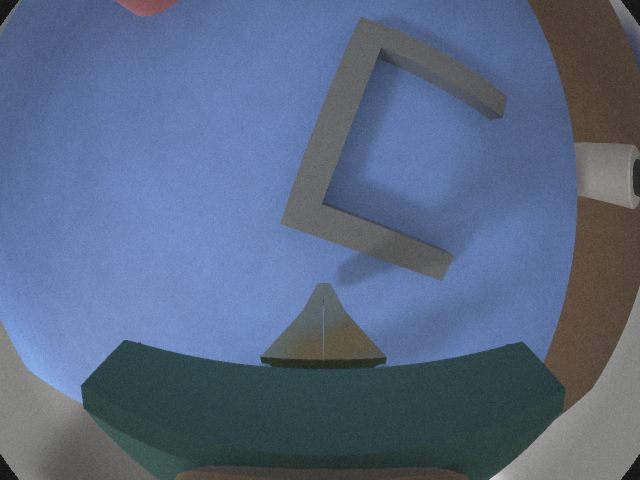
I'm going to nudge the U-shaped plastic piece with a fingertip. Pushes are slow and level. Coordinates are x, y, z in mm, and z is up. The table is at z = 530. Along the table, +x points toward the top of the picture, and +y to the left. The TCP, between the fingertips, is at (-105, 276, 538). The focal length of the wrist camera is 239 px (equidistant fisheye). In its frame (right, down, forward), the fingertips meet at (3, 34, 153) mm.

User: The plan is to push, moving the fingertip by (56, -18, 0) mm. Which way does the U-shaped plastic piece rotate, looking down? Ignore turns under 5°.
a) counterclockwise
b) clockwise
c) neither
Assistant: c
